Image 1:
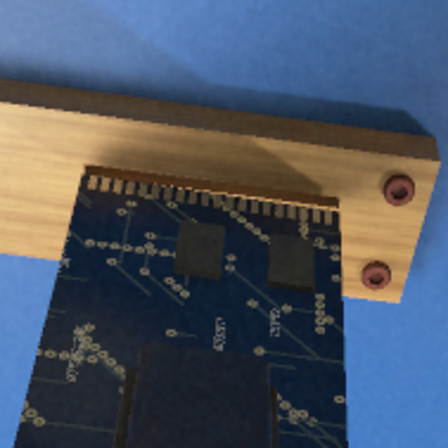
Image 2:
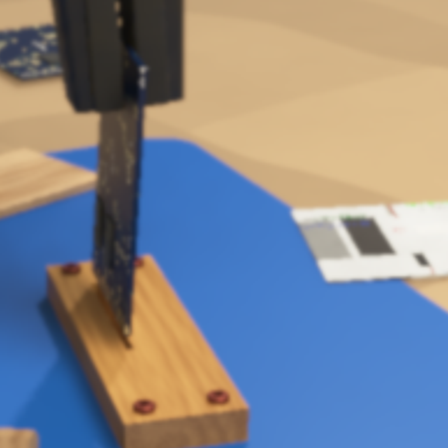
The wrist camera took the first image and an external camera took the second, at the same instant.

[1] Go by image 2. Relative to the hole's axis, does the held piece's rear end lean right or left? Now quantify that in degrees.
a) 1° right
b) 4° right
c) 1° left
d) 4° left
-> b

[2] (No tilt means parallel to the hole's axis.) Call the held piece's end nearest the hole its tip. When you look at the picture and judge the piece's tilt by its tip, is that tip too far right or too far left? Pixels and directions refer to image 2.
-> The tip is too far left.

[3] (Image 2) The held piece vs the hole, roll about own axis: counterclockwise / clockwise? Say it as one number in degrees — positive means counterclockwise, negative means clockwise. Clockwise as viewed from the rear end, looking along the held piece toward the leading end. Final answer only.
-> -1

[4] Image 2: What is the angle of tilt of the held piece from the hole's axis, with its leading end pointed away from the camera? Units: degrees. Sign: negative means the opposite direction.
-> 0
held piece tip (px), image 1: (211,196)
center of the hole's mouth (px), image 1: (212,186)
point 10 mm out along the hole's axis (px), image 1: (209,218)
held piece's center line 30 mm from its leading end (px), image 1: (199,317)
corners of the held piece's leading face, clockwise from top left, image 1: (83,173), (338,211), (336,219), (83,181)
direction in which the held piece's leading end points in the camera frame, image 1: [0.05, -0.76, 0.65]
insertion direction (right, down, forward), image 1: [0.03, -0.72, 0.70]
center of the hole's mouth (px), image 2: (111,314)
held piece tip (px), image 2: (110,301)
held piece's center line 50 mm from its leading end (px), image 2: (121,105)
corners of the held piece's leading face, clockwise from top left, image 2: (91,270), (97,270), (131,336), (124,336)
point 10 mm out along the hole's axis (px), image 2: (110,276)
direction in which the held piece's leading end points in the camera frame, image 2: [-0.08, 0.96, 0.27]
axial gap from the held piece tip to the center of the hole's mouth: 0.3 cm
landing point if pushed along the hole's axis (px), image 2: (110,314)
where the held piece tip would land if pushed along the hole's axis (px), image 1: (212,185)

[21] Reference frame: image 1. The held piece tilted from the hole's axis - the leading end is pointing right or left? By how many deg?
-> right, 1°
